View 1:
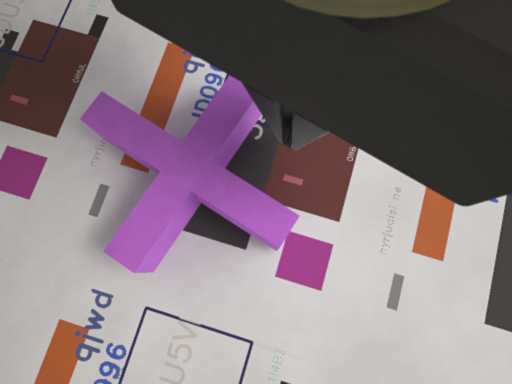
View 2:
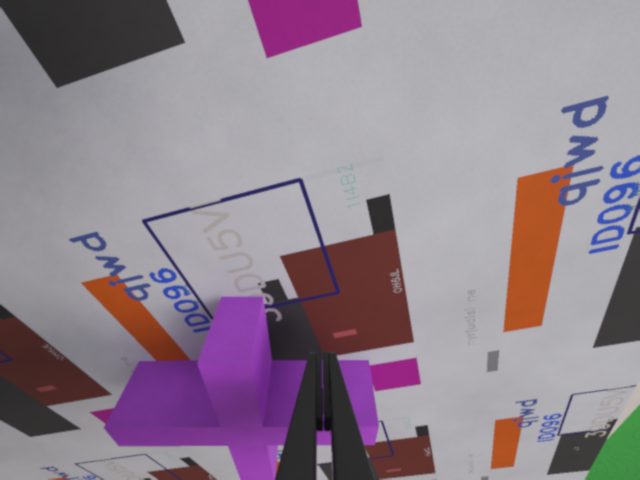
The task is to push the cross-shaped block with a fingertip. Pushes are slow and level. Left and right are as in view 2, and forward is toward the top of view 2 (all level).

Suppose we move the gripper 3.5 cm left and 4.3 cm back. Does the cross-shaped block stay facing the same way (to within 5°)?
Yes.

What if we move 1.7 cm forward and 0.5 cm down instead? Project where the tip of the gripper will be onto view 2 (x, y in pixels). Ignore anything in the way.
(322, 316)

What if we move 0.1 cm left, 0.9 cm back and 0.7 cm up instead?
(319, 391)
